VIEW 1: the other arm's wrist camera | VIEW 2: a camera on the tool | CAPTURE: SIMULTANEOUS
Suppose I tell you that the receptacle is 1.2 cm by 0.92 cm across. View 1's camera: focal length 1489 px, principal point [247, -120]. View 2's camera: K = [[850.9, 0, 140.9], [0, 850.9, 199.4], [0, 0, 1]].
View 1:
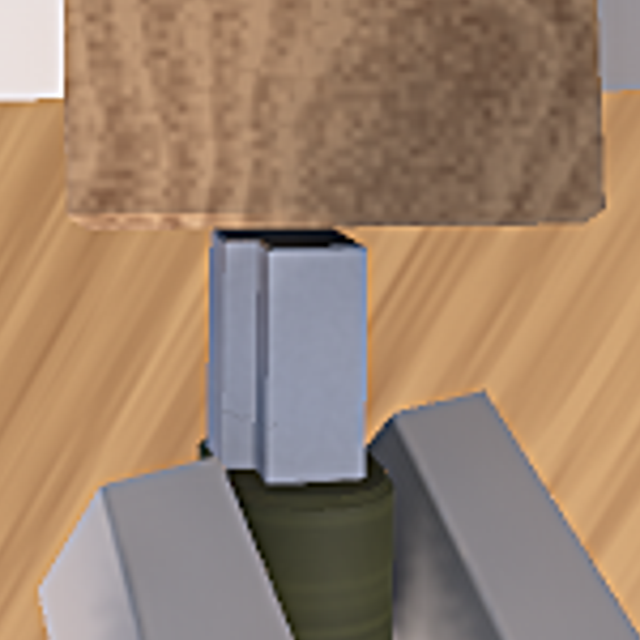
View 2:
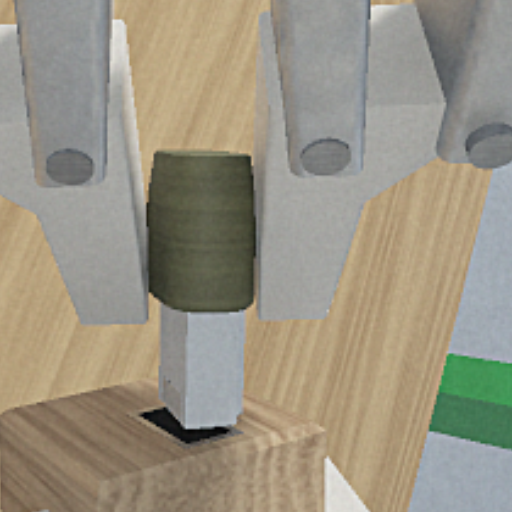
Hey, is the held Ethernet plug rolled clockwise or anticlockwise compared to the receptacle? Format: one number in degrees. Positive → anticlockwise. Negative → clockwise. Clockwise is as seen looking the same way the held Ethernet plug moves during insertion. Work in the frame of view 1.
-16.3
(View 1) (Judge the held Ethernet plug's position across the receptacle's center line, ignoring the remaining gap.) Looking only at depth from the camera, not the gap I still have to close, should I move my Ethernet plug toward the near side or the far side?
Toward the far side.
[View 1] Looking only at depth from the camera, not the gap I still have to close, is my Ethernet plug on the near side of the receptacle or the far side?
It's on the near side.
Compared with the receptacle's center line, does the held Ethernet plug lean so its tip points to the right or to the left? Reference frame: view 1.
right
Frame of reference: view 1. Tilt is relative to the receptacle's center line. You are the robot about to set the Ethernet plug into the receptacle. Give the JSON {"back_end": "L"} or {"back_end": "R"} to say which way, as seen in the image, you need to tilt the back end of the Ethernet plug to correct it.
{"back_end": "R"}
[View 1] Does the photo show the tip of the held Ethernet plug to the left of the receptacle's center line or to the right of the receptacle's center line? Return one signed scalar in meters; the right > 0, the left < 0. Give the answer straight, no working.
-0.0012
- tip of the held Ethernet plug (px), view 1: [296, 232]
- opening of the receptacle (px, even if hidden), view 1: [313, 206]
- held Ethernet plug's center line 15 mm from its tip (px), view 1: [292, 455]
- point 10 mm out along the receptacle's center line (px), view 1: [316, 352]
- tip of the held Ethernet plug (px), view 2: [195, 412]
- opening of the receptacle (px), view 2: [183, 423]
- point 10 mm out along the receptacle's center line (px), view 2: [182, 348]
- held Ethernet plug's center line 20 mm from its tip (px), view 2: [198, 259]
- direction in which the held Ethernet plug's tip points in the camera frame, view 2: [-0.01, 0.99, 0.10]
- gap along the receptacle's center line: 0.0016 m
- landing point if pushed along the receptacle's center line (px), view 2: [195, 423]
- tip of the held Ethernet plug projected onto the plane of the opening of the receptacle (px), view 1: [295, 209]
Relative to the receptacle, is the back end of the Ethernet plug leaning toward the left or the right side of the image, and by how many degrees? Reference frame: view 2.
Toward the right side, 1.8 degrees
